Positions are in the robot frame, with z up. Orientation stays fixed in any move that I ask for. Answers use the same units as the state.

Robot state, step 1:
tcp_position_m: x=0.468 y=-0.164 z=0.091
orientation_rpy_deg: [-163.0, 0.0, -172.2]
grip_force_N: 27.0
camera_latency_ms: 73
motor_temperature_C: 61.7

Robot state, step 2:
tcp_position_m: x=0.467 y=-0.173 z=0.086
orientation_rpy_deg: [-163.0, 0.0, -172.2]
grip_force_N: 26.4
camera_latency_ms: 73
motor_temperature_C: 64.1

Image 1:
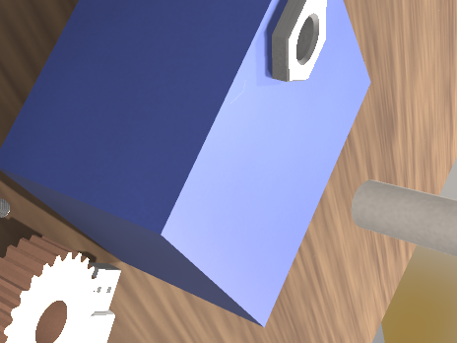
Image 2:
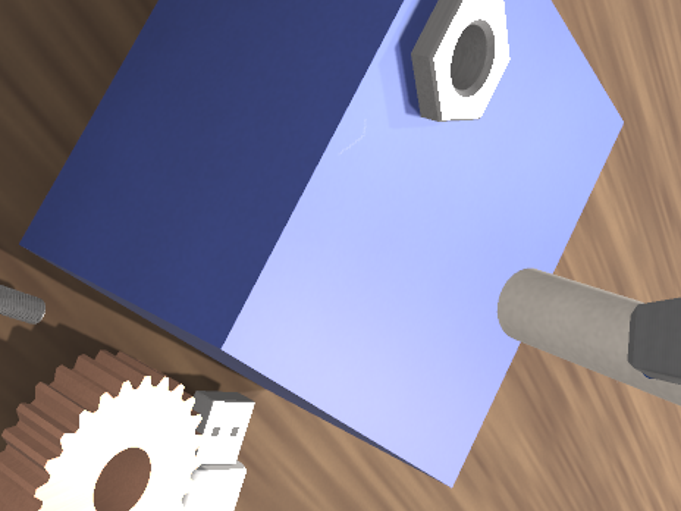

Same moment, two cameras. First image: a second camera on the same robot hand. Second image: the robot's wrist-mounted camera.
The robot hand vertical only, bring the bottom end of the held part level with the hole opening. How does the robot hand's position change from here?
x=0.000 y=0.000 z=-0.021
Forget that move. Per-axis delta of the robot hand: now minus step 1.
x=-0.001 y=-0.009 z=-0.005
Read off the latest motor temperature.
64.1 C
